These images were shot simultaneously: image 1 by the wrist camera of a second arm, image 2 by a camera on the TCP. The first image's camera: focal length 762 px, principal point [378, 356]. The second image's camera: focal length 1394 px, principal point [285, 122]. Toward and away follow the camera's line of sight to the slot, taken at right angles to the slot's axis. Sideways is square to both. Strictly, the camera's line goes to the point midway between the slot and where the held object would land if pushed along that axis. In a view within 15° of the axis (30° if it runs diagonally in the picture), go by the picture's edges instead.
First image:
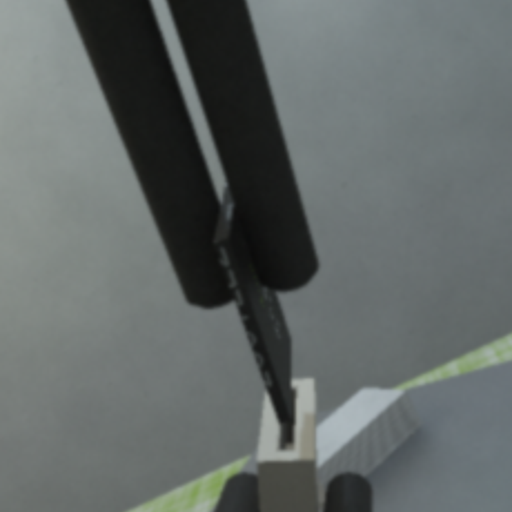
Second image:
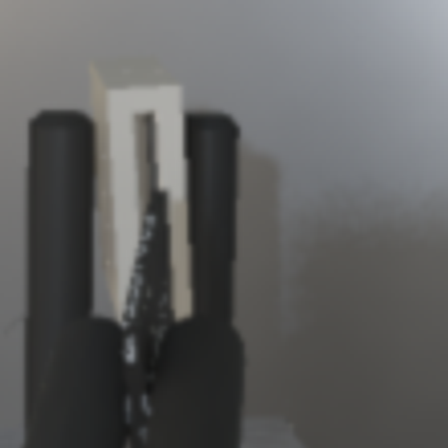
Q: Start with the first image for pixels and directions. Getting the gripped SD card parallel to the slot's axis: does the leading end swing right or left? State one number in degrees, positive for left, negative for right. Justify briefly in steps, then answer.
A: Leading end at [285, 378]
30 mm back along its center line: [231, 217]
If it were straight, that would be at [277, 200]
The difference has a component of 45.7 px left
At about 6.78 px/mm, that's 45.7 / 6.78 = 6.7 mm
Its rear end leans asin(6.7 / 30) = 13° that way, so its leading end points right
Final answer: +13

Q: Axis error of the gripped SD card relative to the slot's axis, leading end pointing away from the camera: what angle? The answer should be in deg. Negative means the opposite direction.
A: +10

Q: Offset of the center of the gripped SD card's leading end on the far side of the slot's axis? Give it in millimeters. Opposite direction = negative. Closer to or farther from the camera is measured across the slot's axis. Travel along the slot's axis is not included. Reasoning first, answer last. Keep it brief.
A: The first image: leading end at [285, 378], slot at [288, 415]
The second image: leading end at [164, 277], slot at [150, 207]
Let g be the gap along the axis, d the offset away from the first image's camera, and s the offset to the right in the first image
s ≈ -0.2 mm
In the first image it looks 6.2 mm out along the axis: 0.89 g + 0.46 d = 6.2
In the second image it looks 8.5 mm out along the axis: 0.26 g - 0.91 d + 0.33 s = 8.5
Solving: g = 10.3 mm, d = -6.5 mm
Final answer: -6.5
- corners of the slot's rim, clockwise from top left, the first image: [283, 386], [296, 386], [294, 449], [278, 450]
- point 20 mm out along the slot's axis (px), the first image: [283, 311]
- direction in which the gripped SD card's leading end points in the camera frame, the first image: [0.20, 0.80, 0.56]
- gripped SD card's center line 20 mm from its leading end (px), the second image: [149, 363]
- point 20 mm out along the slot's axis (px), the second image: [170, 247]
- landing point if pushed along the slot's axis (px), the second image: [154, 254]
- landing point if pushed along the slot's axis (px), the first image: [288, 432]
